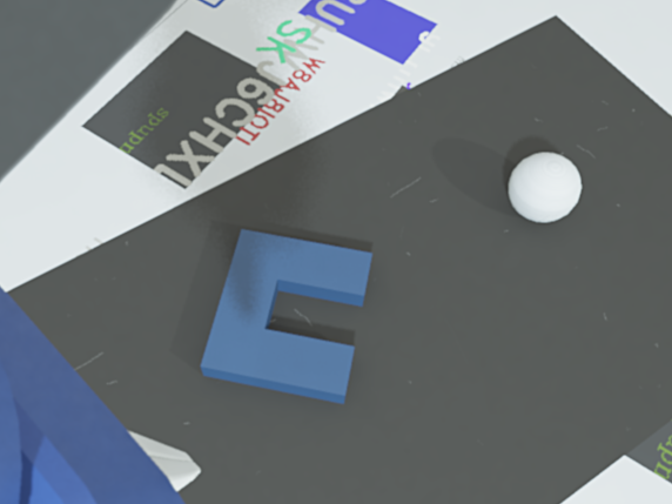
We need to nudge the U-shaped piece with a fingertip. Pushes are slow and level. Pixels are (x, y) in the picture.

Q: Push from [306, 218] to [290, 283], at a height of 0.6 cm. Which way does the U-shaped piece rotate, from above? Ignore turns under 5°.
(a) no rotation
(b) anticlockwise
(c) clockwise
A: a
